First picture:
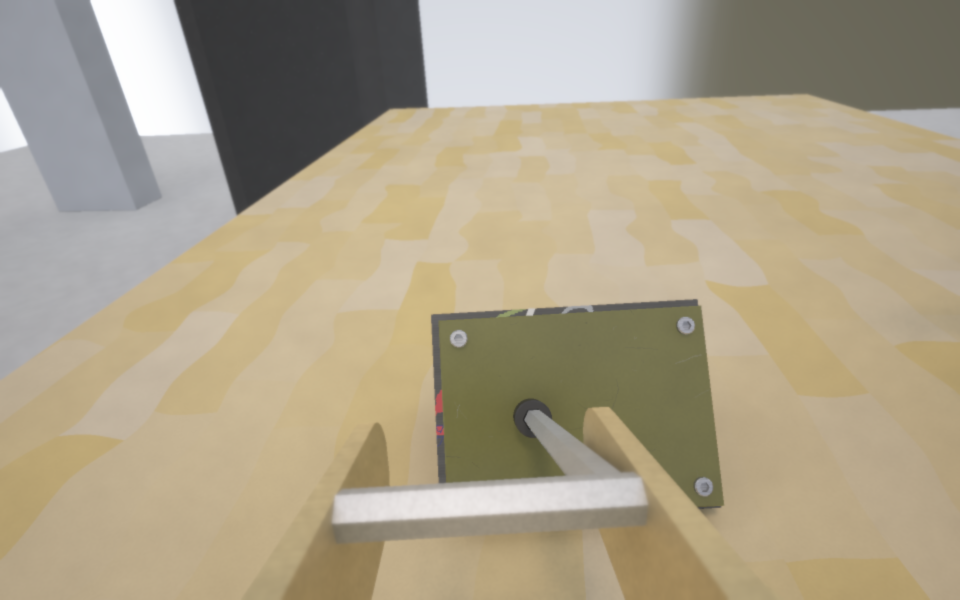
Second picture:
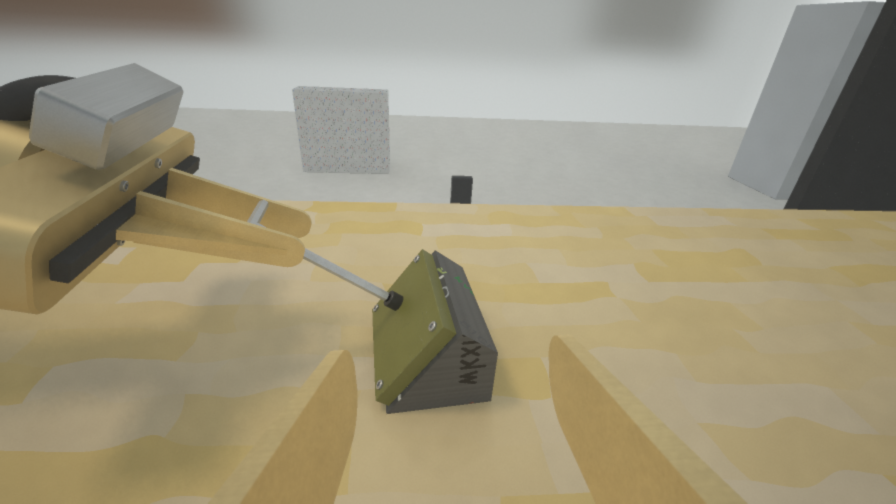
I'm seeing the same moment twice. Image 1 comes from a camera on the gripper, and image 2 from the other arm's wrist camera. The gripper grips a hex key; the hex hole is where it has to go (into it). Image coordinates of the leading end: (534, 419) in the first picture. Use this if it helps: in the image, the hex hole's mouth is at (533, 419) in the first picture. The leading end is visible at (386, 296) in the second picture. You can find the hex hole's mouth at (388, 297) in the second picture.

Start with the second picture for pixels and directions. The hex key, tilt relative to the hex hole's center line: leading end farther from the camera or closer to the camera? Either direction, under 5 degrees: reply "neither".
neither
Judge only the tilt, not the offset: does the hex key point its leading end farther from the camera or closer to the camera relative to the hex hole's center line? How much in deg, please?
0 degrees
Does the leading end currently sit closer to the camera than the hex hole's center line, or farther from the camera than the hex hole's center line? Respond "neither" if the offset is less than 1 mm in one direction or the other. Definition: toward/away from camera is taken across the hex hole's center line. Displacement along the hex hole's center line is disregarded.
neither
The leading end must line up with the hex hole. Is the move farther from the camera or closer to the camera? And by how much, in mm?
0.1 mm farther
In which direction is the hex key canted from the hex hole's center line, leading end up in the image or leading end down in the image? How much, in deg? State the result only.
0 degrees
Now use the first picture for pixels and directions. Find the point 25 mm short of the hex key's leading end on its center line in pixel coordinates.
(546, 431)
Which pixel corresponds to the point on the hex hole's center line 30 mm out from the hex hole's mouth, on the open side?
(549, 434)
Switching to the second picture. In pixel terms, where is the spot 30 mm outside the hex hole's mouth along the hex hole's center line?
(342, 274)
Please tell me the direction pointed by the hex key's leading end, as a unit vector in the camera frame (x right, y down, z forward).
[0.76, 0.48, 0.43]
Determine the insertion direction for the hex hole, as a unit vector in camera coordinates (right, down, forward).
[0.76, 0.48, 0.44]
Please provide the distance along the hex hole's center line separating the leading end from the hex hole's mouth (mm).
1.1
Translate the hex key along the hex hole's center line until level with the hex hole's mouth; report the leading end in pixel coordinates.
(388, 297)
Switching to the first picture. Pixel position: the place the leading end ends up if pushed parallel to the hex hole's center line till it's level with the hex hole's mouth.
(533, 418)
